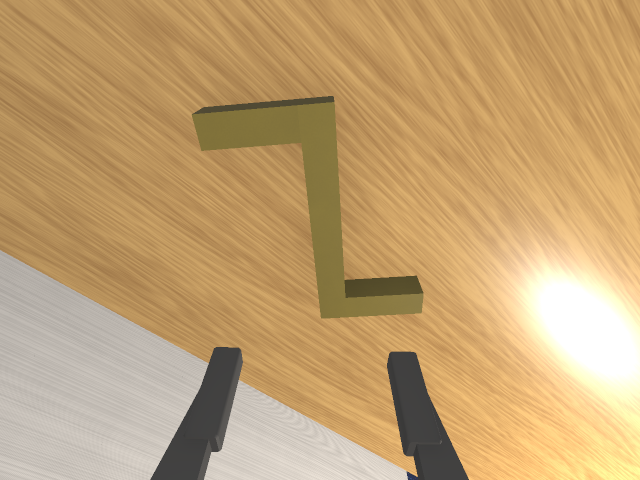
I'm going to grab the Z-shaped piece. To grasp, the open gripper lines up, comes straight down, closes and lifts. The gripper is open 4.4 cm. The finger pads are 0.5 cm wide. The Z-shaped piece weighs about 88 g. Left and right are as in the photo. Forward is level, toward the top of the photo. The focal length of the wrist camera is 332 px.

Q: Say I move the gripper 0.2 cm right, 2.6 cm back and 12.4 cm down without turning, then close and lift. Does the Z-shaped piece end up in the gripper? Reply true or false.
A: true
